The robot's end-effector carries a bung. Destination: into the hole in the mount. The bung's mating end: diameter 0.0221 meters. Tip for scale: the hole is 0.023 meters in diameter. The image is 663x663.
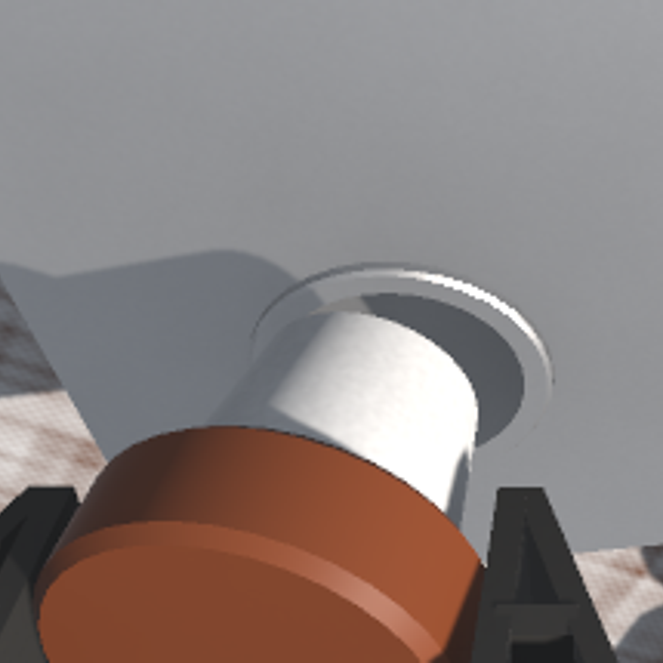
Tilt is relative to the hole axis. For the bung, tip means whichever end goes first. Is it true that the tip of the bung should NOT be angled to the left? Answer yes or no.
no

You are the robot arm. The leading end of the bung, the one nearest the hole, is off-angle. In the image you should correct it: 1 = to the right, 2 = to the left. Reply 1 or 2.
2

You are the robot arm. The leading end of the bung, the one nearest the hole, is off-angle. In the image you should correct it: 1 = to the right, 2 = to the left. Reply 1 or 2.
2

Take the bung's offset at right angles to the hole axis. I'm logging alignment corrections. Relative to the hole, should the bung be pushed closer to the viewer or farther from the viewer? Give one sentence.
It should be pushed farther from the viewer.

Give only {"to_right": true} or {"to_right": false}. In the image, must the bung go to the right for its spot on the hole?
{"to_right": true}

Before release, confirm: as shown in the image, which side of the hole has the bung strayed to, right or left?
Left

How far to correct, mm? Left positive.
-2 mm
